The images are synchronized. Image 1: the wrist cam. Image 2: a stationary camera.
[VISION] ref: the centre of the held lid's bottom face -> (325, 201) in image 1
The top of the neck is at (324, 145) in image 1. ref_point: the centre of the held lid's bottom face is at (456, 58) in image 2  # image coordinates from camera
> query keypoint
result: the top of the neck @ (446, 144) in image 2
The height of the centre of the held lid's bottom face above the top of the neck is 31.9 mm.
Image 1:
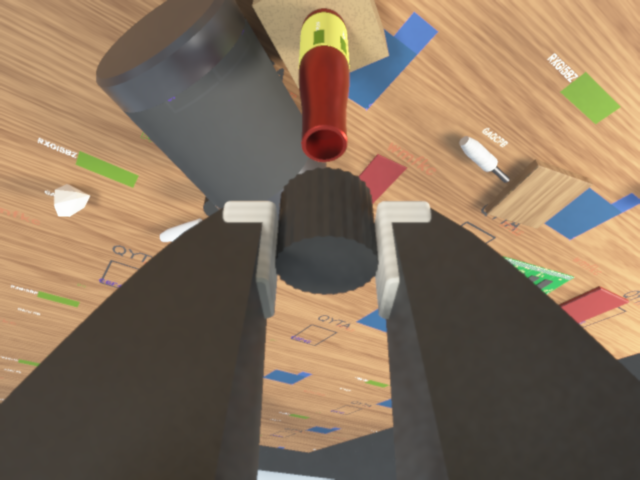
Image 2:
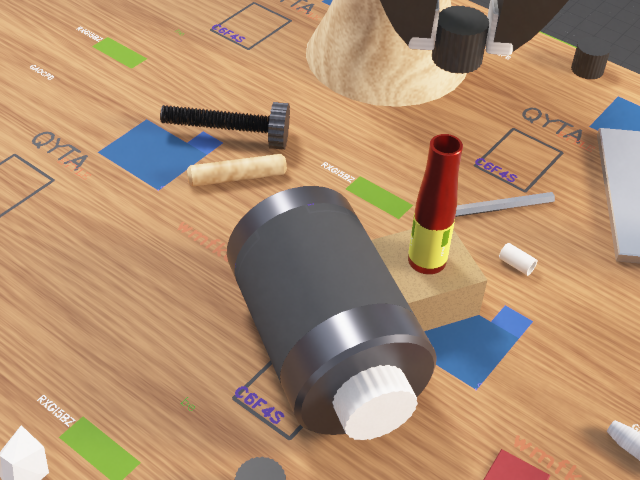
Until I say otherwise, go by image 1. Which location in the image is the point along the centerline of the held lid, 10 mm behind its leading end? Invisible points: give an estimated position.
(326, 240)

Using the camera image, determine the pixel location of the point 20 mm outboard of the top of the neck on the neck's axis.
(324, 197)

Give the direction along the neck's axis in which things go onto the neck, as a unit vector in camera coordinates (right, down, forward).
[0.01, -0.78, 0.62]

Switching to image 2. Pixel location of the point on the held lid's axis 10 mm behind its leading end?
(460, 35)

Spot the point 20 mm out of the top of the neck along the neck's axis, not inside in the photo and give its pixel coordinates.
(453, 103)

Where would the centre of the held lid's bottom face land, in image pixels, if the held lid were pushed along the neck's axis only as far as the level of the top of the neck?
(445, 125)

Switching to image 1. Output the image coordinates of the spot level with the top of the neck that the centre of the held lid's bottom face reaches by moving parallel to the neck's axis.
(325, 109)

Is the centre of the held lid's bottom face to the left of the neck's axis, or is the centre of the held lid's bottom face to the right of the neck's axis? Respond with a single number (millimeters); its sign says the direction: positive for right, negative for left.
0.3

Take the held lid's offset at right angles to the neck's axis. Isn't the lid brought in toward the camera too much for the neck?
Yes

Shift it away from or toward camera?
Away
